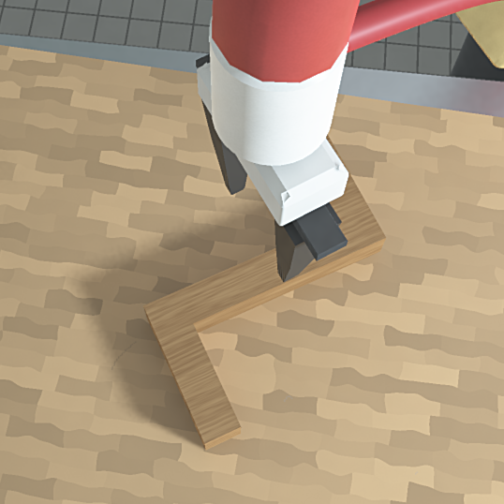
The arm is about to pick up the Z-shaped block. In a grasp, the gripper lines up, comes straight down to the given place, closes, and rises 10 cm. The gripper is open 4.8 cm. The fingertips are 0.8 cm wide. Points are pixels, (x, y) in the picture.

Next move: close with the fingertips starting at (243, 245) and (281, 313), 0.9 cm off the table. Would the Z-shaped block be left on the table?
No.
